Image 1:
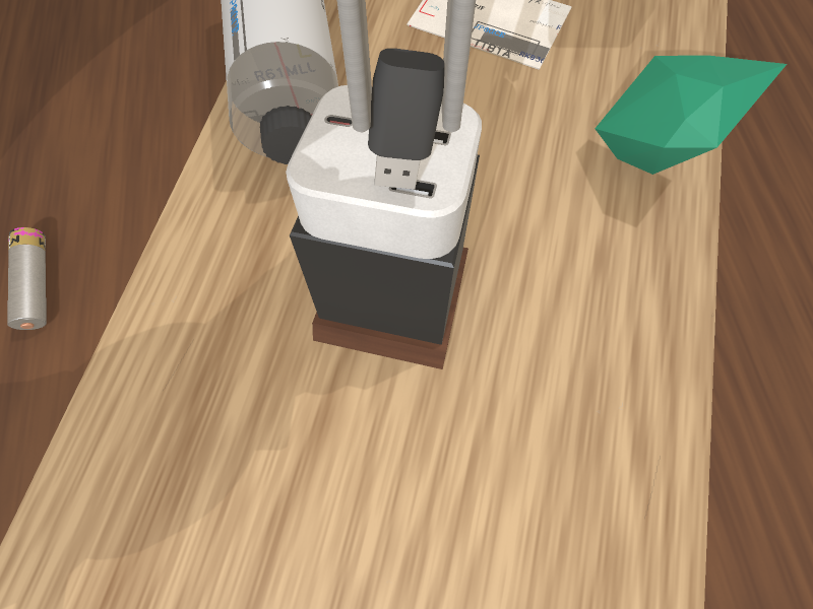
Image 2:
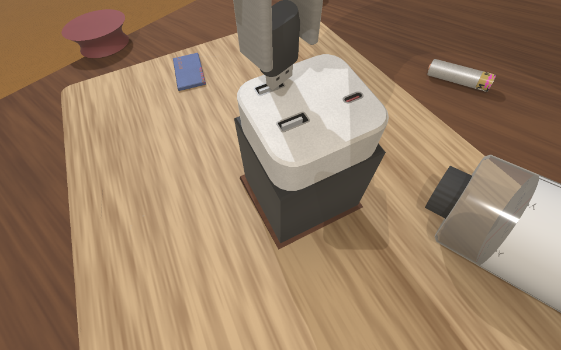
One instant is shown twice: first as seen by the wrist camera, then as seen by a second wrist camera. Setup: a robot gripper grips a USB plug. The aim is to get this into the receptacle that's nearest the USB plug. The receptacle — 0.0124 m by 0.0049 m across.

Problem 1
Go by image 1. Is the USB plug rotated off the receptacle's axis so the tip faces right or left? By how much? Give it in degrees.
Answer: 8 degrees left
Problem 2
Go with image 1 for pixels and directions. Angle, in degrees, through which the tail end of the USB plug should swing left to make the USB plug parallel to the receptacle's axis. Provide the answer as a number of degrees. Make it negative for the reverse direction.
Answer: 8
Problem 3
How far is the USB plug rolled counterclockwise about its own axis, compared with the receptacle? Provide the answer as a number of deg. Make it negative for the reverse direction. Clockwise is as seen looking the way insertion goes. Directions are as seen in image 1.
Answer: 13
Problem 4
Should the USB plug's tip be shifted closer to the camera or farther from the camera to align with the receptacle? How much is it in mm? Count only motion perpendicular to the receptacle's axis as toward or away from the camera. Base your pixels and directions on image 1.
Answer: 0.6 mm closer
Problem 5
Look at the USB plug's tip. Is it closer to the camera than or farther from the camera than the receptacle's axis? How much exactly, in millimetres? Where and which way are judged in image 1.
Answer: 0.6 mm farther
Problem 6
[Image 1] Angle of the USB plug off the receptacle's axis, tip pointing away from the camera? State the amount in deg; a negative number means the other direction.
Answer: -7
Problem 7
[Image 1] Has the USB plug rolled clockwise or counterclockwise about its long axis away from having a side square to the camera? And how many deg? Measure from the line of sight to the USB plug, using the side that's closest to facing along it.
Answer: 5 degrees counterclockwise
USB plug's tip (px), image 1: [394, 183]
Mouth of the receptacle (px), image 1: [412, 187]
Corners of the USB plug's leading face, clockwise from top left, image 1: [374, 176], [414, 180], [415, 190], [374, 186]
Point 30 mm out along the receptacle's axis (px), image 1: [414, 100]
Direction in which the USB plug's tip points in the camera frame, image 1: [-0.13, 0.59, 0.80]
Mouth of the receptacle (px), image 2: [269, 86]
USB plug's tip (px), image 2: [279, 79]
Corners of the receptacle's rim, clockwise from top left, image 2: [254, 87], [279, 78], [284, 85], [259, 95]
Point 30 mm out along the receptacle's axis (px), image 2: [267, 26]
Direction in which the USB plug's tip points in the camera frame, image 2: [0.02, 0.32, 0.95]
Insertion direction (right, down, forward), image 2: [0.00, 0.49, 0.87]
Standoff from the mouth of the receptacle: 1.2 mm
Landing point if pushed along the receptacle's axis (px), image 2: [279, 81]
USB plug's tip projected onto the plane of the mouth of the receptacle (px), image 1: [394, 185]
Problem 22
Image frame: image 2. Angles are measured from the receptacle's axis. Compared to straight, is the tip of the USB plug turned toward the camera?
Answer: No
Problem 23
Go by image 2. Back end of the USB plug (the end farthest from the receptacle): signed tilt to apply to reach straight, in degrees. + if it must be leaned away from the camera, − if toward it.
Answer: 10°
